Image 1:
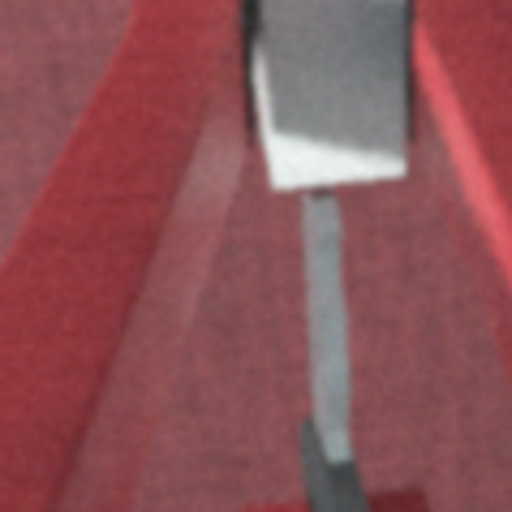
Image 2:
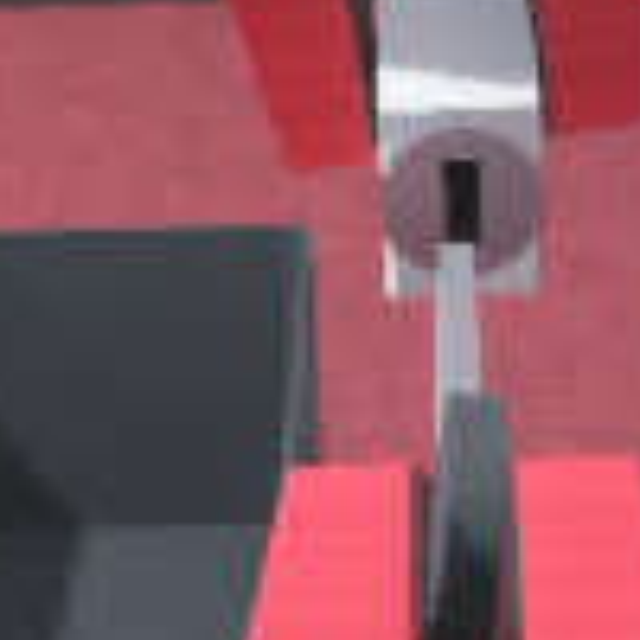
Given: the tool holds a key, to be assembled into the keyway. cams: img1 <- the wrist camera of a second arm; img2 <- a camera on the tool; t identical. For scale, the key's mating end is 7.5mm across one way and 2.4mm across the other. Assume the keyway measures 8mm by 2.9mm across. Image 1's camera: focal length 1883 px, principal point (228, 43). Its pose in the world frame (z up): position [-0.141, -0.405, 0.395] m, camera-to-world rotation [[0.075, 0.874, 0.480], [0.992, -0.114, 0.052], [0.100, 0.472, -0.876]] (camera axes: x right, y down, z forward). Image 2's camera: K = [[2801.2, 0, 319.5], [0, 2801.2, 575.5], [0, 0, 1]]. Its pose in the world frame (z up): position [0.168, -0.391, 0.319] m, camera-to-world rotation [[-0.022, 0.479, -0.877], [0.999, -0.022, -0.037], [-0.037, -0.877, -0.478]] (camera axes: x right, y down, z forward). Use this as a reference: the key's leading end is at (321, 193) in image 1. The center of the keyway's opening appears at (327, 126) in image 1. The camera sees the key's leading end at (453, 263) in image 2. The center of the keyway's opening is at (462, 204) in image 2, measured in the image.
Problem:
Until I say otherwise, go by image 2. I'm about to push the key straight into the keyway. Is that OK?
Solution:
No. Tilt the key's rear end 5° further from the camera, pivoting on its tip. Twist it 7° anticlockwise, as seen from its rear end. Move the key 0.9 mm to the right. Then push it straight in.
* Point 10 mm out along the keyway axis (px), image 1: (330, 203)
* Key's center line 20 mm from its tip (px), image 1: (328, 344)
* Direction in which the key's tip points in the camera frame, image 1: [-0.07, -0.85, -0.52]
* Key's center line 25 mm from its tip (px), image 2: (459, 413)
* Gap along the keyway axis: 8.8 mm
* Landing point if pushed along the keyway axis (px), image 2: (451, 208)
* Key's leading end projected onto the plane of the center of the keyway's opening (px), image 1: (318, 125)
